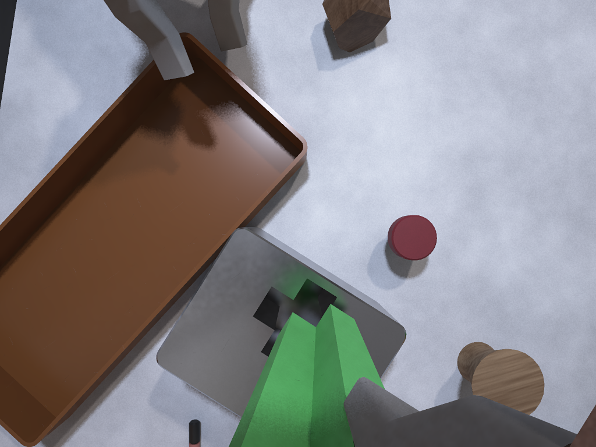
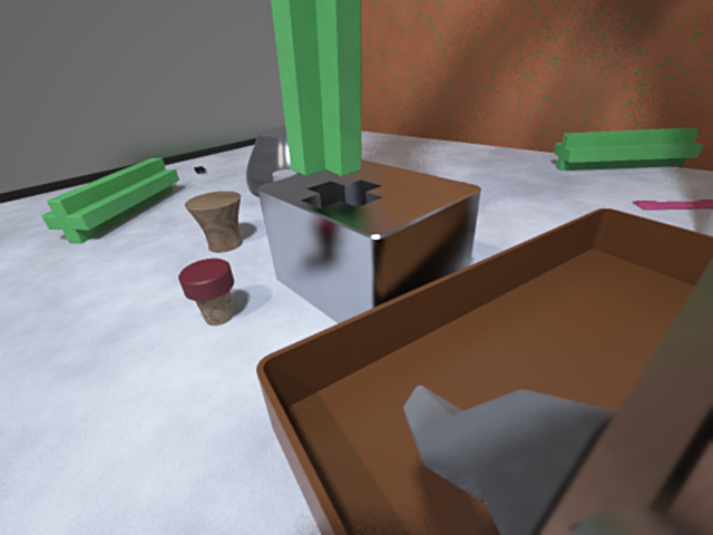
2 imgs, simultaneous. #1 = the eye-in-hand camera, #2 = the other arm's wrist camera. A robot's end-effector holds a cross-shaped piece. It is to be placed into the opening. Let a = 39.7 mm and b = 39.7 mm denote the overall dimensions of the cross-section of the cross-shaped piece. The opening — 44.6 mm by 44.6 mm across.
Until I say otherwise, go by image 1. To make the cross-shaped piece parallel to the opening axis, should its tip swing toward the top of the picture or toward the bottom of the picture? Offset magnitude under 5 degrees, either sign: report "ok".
ok

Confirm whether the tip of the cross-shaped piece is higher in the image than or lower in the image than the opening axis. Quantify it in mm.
Lower, 7.3 mm
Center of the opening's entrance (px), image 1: (299, 324)
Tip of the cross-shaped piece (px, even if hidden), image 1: (320, 346)
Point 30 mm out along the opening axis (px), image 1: (299, 341)
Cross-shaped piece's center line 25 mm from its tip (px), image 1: (320, 361)
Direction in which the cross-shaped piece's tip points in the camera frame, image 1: [0.05, 0.04, 1.00]
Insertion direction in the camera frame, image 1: [0.00, 0.01, 1.00]
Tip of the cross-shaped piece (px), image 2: (327, 165)
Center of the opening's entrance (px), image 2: (342, 192)
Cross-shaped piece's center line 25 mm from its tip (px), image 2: (324, 118)
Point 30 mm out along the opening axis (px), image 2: (338, 135)
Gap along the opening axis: 12.6 mm
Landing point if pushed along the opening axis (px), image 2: (329, 187)
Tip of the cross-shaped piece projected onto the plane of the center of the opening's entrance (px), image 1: (318, 338)

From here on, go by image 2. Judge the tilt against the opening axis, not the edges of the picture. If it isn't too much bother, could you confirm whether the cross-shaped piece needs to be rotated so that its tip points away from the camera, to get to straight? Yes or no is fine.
No

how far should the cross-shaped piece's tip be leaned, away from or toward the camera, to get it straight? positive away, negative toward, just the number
-3°
